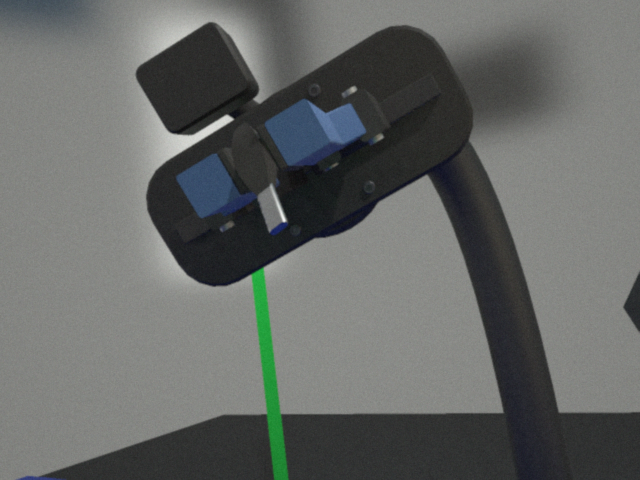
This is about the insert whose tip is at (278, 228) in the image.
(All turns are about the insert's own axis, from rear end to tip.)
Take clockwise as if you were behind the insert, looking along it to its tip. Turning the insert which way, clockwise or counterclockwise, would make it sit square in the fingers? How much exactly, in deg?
10° counterclockwise
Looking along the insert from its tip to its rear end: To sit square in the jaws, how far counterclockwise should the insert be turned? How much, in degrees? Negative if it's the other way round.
-10
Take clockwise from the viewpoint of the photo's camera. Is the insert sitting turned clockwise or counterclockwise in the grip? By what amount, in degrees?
10° counterclockwise
